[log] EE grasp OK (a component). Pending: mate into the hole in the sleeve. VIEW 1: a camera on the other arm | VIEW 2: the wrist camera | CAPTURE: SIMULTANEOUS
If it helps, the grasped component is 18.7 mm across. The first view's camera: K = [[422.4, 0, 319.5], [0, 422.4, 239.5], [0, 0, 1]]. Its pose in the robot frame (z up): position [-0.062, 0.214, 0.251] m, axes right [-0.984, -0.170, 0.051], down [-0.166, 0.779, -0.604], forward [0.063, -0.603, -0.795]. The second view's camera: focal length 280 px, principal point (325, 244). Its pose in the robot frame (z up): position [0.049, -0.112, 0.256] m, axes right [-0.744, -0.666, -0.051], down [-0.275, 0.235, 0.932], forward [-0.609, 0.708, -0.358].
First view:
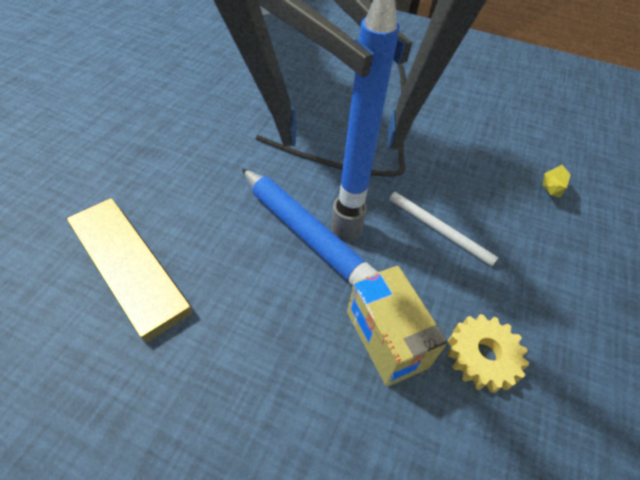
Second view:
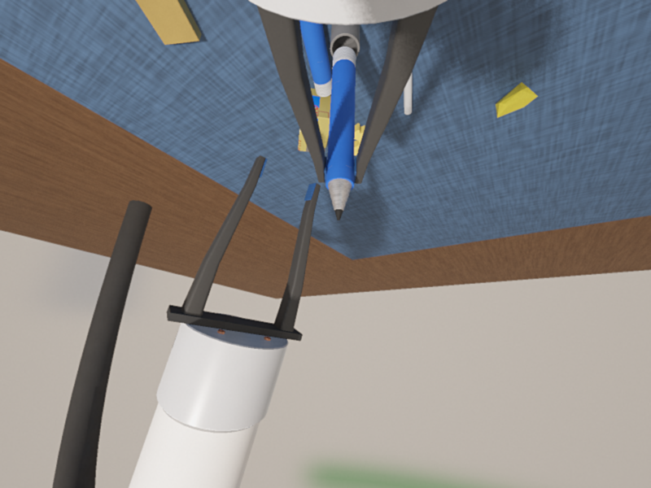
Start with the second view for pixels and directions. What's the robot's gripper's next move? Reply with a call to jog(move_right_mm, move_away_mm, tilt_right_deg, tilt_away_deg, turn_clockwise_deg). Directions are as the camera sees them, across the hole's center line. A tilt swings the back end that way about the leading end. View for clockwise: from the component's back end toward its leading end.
jog(0.0, -0.9, 0, 0, 0)
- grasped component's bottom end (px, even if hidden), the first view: (352, 199)
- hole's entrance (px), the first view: (350, 206)
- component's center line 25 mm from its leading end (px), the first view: (356, 173)
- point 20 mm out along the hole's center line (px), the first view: (353, 187)
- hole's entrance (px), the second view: (344, 49)
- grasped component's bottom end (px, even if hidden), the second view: (344, 57)
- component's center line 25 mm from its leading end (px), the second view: (343, 79)
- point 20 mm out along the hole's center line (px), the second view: (344, 66)
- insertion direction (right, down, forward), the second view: [0.05, -0.93, 0.36]
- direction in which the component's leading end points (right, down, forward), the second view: [0.05, -0.93, 0.36]
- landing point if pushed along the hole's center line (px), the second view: (344, 50)
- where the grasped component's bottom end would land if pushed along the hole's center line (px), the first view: (350, 207)
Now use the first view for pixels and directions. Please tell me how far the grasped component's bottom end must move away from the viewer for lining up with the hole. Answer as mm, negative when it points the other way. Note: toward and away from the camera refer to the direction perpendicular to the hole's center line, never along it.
+1
